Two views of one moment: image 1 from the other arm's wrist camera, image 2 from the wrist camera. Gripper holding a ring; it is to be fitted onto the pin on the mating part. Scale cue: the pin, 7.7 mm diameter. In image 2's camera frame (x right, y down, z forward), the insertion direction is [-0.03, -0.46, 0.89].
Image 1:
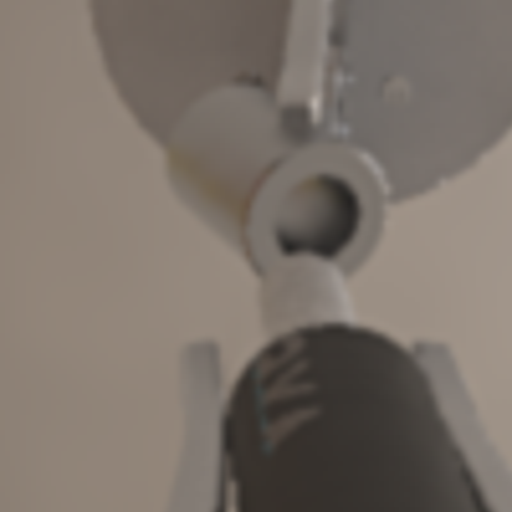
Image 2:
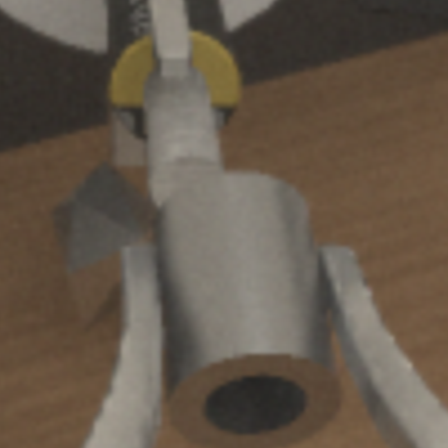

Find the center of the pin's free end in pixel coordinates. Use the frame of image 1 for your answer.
[301, 294]
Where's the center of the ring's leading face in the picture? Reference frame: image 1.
[317, 219]
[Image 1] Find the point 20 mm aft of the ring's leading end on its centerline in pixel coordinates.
[235, 156]
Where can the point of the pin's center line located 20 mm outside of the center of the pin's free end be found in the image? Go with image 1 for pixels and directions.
[285, 222]
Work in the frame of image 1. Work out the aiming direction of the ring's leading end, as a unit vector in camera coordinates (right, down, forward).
[0.34, 0.35, -0.87]
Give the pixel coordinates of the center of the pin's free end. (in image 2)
[189, 189]
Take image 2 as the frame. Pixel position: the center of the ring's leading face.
[230, 223]
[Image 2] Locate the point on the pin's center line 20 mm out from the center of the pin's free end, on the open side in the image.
[203, 290]
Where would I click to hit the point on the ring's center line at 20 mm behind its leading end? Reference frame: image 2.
[254, 398]
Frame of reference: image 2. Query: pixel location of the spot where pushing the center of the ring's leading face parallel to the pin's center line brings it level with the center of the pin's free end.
[219, 168]
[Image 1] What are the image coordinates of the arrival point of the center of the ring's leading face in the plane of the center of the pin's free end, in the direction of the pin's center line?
[329, 262]
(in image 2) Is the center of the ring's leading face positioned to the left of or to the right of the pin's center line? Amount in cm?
Right, 0.3 cm
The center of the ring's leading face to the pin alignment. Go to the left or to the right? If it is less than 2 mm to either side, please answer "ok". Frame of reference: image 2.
Left
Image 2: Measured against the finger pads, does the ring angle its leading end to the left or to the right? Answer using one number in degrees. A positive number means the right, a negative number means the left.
-3
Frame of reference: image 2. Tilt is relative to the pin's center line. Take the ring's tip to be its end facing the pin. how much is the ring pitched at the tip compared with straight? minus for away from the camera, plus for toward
+20°
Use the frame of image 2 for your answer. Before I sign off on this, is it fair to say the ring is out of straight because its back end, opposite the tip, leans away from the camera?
Yes
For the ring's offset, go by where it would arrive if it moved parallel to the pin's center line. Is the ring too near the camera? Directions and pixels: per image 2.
Yes
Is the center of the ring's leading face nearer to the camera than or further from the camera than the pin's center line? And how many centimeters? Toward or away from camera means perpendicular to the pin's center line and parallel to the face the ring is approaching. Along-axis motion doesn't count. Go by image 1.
Nearer, 0.2 cm
